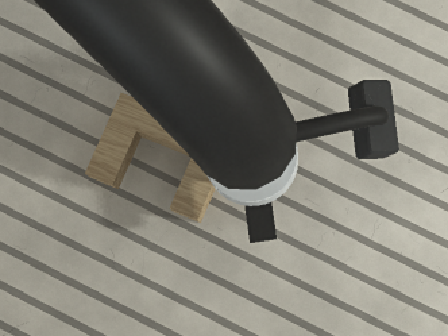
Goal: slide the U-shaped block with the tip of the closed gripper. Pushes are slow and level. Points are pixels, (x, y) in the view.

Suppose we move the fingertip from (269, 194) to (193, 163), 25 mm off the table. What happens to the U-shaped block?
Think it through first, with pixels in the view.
In the view, it goes mostly left.
The center of mass is at (164, 151).
The push's line passes through the center of mass.
Pushing left, through the center of mass, slides it with almost no turn.
Answer: It slides along with almost no turn.
